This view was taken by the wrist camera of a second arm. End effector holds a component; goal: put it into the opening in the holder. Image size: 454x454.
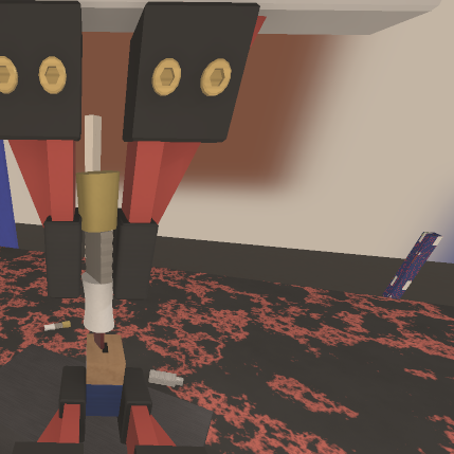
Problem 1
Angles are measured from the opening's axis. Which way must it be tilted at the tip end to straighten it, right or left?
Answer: left
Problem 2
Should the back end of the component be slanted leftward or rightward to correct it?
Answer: It should be slanted rightward.
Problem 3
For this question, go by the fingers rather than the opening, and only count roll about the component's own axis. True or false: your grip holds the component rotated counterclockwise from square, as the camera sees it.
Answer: True
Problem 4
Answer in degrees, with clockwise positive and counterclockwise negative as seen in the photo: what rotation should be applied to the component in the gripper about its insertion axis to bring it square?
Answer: +23°
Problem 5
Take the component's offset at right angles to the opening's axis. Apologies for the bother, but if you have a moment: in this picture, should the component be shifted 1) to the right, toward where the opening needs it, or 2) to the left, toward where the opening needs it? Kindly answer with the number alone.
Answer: 1
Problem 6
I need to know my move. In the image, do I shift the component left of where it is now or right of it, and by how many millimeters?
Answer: Right of it, 2 mm
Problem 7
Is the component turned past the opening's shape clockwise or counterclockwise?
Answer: counterclockwise
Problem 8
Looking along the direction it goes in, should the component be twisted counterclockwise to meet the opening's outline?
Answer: No.
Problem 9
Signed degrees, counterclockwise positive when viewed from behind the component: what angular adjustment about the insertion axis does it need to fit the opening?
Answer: -23
